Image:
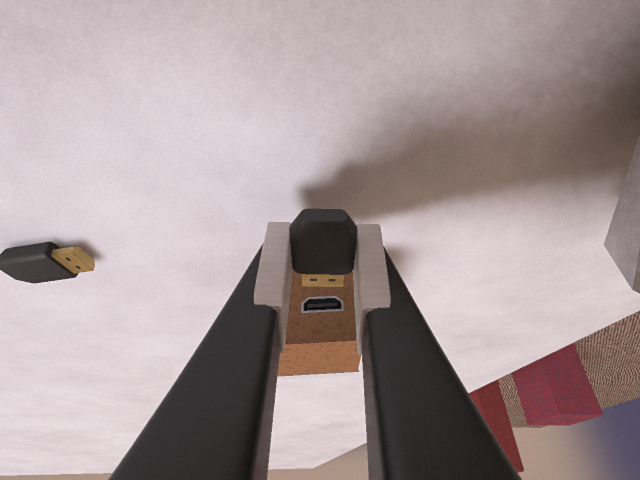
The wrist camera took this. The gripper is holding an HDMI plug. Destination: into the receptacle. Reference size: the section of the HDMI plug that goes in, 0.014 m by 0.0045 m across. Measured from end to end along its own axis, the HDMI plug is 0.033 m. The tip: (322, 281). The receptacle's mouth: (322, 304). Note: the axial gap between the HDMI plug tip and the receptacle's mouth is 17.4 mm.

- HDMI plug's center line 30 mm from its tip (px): (323, 222)
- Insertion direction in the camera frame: [0.00, 0.57, 0.82]
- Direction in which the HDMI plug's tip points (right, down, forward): [0.00, 0.65, 0.76]
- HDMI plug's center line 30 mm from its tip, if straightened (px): (323, 230)
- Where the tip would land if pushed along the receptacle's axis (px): (322, 304)
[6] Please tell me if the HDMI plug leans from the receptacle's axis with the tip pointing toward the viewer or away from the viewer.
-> Toward
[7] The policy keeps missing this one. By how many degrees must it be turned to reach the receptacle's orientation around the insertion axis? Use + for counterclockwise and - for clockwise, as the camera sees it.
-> 4.8°
